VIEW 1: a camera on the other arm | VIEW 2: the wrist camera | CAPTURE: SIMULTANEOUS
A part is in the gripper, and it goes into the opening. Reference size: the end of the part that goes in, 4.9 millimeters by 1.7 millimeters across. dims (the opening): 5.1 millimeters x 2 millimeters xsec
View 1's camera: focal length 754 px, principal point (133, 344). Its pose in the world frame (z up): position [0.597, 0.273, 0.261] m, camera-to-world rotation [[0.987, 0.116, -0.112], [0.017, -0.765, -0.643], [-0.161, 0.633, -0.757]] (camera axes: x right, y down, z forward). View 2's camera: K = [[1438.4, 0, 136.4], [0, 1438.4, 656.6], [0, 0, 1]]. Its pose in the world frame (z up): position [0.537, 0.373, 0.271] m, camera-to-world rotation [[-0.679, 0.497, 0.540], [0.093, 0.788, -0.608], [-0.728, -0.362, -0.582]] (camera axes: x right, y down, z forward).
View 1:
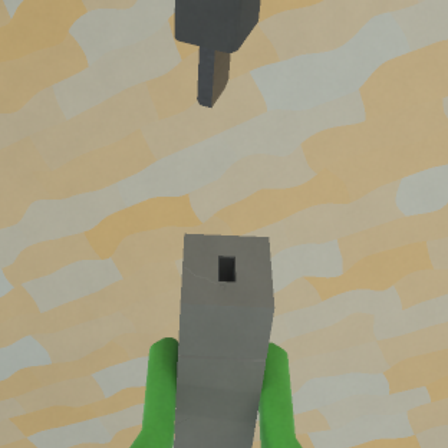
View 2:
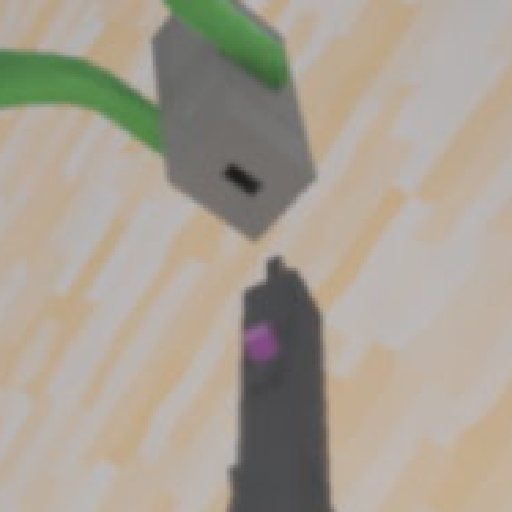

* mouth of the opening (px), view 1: (226, 268)
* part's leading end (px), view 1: (212, 96)
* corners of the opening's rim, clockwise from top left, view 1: (219, 256), (234, 257), (234, 281), (219, 280)
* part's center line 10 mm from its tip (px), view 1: (217, 11)
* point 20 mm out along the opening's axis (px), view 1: (240, 131)
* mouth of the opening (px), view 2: (242, 180)
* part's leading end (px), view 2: (282, 270)
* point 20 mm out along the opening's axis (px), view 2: (258, 270)
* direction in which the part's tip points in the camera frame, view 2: [0.07, -0.68, 0.73]
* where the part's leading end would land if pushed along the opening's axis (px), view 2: (260, 160)
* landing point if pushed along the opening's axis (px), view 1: (200, 267)
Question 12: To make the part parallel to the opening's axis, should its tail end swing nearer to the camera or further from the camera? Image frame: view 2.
further
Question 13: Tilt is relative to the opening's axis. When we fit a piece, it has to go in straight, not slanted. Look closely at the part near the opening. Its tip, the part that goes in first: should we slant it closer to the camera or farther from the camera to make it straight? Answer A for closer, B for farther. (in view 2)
A
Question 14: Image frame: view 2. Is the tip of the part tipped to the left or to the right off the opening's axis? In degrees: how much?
right, 5 degrees
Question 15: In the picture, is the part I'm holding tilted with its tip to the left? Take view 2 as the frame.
No
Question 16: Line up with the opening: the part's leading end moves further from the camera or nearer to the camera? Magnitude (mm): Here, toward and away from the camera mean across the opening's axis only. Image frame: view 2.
further, 2.2 mm
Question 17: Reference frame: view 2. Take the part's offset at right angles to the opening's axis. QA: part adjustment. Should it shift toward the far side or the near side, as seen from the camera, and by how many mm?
Far side, 2.2 mm
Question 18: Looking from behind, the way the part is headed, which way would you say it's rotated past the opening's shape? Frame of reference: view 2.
Clockwise.
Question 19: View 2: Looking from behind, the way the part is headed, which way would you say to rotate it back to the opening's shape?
Counterclockwise.
